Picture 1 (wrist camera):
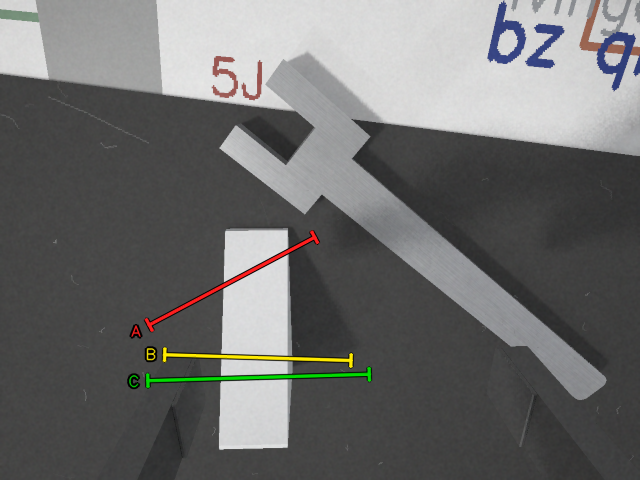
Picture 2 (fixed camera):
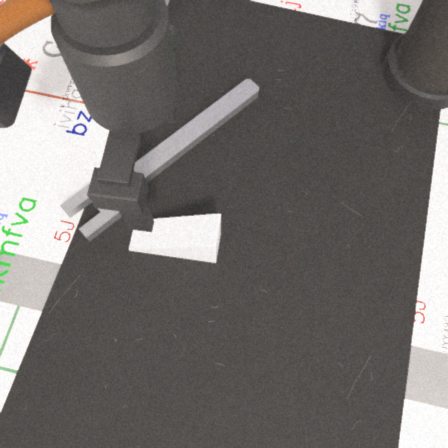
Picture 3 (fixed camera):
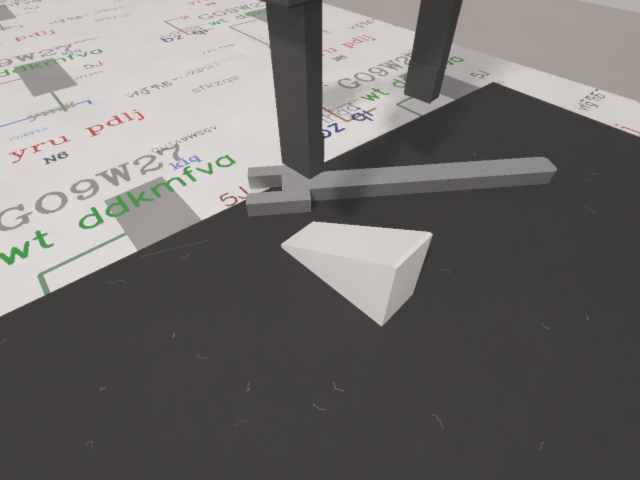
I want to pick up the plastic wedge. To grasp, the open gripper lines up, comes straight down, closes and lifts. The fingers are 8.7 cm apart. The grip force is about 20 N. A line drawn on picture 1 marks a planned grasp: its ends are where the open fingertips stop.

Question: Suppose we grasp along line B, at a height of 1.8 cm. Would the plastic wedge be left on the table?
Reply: No
